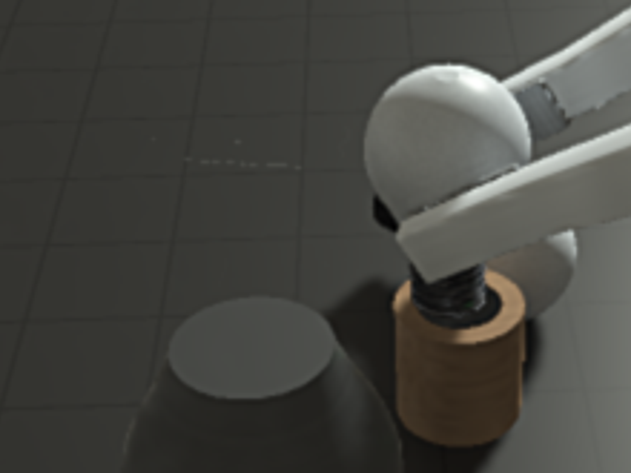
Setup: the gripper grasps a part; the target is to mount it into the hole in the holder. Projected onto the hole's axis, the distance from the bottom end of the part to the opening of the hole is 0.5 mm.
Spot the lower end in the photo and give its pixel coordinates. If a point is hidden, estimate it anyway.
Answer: (447, 296)
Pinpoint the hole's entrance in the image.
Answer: (459, 303)
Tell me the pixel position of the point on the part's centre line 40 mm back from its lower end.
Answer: (447, 101)
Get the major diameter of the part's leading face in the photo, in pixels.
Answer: 75 px
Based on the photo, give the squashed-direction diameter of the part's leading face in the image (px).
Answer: 44 px
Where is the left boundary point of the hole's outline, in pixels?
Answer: (416, 303)
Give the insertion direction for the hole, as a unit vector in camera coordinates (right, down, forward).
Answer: [0.02, 0.84, 0.55]
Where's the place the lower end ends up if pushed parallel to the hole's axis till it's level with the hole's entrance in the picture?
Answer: (447, 298)
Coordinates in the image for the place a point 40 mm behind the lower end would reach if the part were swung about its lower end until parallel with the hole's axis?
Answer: (447, 101)
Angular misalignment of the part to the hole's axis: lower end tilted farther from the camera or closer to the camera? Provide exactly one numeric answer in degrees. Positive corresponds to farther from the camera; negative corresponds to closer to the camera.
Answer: 0
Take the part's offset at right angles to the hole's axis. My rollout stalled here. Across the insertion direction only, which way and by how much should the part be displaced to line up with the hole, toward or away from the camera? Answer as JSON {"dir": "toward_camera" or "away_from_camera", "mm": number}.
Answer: {"dir": "toward_camera", "mm": 1.4}
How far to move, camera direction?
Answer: 1.4 mm toward the camera.
